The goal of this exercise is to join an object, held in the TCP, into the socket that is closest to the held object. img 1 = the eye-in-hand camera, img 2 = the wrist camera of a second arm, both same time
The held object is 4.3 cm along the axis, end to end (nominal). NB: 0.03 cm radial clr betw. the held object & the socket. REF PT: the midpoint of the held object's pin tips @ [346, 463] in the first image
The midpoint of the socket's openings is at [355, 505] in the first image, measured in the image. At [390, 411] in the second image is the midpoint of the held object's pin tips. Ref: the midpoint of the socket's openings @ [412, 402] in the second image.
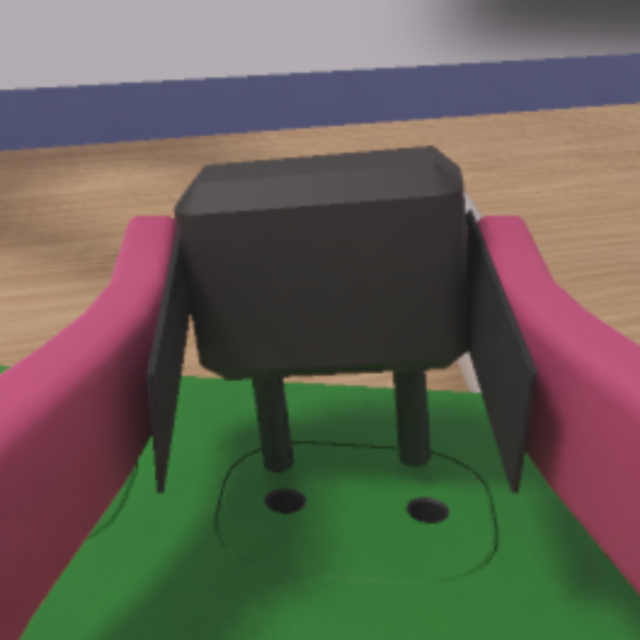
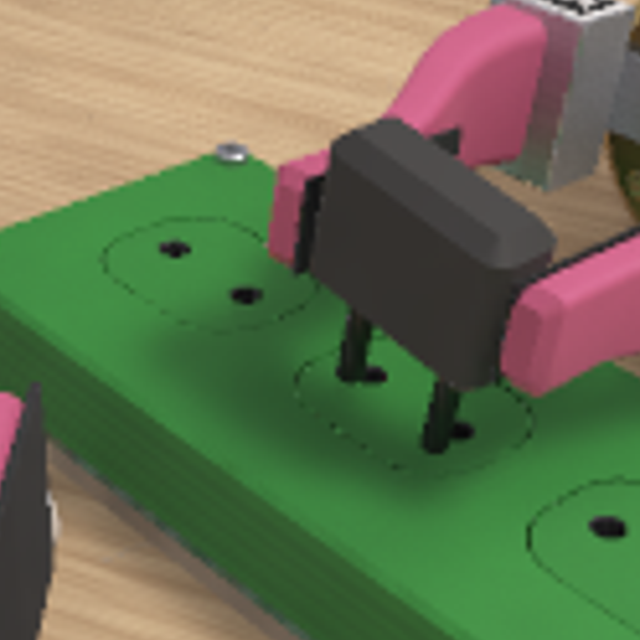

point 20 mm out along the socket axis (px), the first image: [362, 374]
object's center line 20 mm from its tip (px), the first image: [333, 334]
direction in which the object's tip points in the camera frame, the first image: [0.12, 0.91, 0.39]
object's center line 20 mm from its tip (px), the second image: [414, 308]
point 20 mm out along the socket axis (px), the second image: [426, 291]
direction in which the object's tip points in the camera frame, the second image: [-0.13, 0.70, 0.70]
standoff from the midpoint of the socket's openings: 0.2 cm
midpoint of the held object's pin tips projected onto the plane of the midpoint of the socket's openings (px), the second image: [389, 422]
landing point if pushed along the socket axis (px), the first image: [346, 475]
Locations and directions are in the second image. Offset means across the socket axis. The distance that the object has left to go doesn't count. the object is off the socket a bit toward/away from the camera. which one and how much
toward, 6 mm
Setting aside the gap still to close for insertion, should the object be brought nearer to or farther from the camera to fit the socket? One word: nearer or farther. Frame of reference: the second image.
farther
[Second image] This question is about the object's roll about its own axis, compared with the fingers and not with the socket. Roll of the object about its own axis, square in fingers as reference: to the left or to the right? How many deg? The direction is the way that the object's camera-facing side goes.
6.1° left
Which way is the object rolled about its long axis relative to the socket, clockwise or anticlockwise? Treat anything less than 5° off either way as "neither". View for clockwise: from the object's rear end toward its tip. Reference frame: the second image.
neither
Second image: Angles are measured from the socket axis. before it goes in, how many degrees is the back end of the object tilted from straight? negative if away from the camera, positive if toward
+5.2°
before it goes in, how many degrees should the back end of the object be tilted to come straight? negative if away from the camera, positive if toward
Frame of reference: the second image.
-5.2°
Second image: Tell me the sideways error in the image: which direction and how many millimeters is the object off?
Left, 3 mm
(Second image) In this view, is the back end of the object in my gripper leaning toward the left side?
No
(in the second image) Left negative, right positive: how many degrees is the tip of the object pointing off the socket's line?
-5.1°
